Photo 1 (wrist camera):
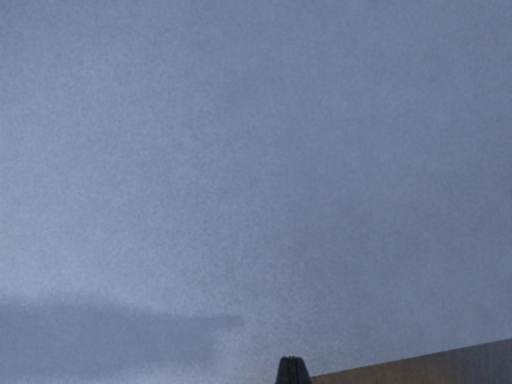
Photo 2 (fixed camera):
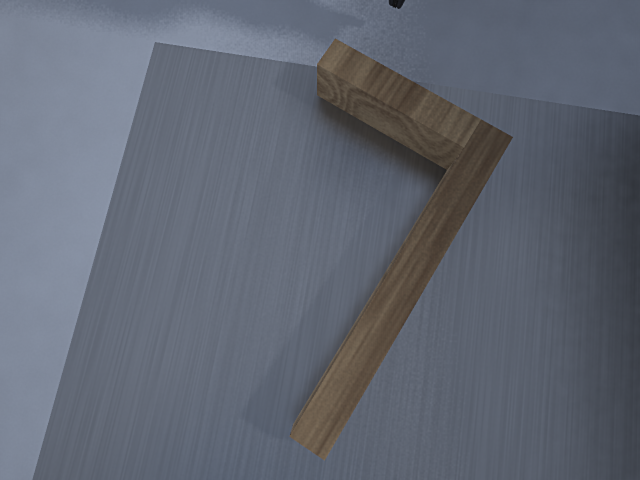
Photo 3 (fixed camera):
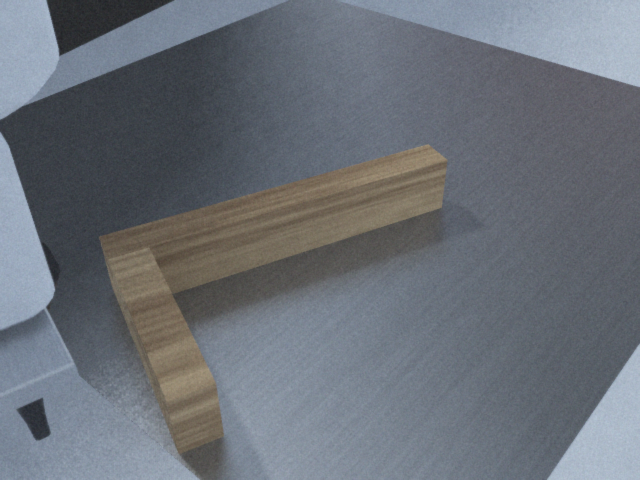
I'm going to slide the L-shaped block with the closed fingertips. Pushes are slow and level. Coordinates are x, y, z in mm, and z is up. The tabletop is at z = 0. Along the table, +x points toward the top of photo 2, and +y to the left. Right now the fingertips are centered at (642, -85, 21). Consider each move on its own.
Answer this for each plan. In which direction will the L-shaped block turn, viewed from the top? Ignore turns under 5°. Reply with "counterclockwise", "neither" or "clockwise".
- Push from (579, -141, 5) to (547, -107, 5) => neither
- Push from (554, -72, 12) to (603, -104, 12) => clockwise
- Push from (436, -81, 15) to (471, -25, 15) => clockwise
